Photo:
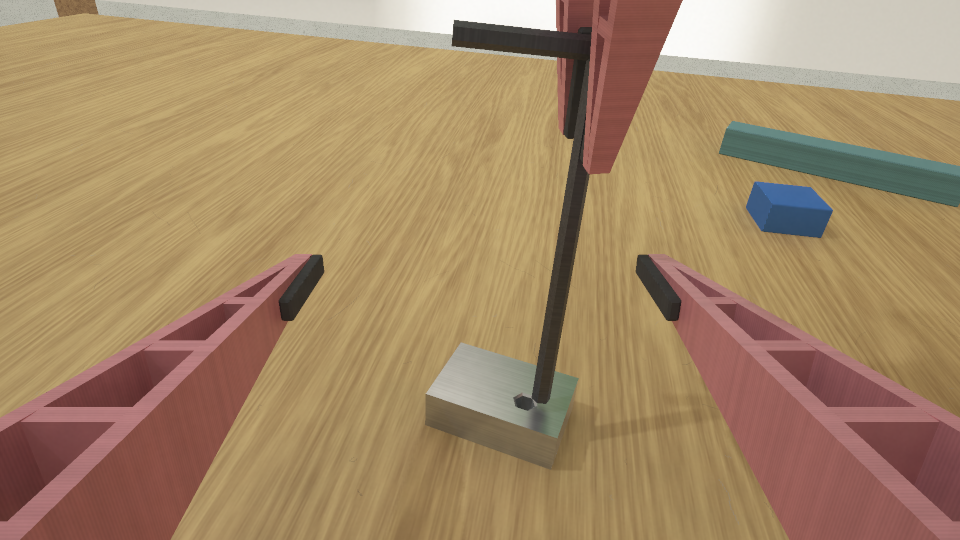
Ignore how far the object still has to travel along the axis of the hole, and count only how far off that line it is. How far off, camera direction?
0.8 mm too close to the camera.
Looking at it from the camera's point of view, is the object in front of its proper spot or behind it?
front
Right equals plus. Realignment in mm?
-3.8 mm
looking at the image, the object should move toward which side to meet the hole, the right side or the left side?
the left side
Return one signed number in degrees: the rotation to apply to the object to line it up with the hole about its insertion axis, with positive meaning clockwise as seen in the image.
23
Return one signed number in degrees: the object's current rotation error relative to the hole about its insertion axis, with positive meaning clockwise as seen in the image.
-23
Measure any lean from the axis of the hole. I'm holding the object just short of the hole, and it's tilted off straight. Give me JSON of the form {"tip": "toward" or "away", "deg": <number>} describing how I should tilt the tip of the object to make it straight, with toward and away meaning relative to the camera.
{"tip": "away", "deg": 9}
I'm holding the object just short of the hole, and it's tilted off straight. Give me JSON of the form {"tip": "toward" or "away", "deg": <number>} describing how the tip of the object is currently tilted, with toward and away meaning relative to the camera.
{"tip": "toward", "deg": 9}
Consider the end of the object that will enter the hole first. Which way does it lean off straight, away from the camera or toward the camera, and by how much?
Toward the camera, 9°
